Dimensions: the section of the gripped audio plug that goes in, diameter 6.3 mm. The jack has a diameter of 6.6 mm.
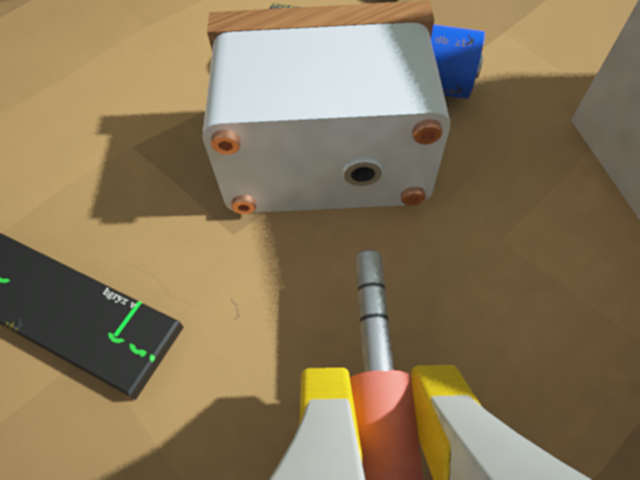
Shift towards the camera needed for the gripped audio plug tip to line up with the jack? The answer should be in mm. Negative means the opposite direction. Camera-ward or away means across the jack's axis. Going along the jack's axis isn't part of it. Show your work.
Tip at (368, 254), jack at (362, 174)
Gap along the axis ≈ 23.4 mm
Pushed straight in, it lands at (360, 177)
Its miss has a component of 2.6 px away from the camera
Scale that way ≈ 2.35 px/mm
Offset = 2.6 / 2.35 = 1.1 mm
Answer: 1.1
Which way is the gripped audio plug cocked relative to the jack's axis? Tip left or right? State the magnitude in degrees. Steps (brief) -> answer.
Tip at (368, 254)
30 mm back along its center line: (379, 379)
If it were straight, that would be at (380, 379)
The difference has a component of 1.2 px left
At about 4.8 px/mm, that's 1.2 / 4.8 = 0.2 mm
Its rear end leans asin(0.2 / 30) = 0° that way
Answer: 0°
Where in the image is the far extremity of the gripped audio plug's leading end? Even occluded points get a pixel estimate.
(368, 258)
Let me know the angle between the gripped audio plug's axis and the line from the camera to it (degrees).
61
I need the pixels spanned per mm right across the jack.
3.8
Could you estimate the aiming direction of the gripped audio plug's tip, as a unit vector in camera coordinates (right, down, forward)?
[-0.03, -0.86, 0.51]
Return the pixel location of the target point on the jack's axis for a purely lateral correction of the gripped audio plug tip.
(370, 251)
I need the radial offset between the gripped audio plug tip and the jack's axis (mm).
1.3
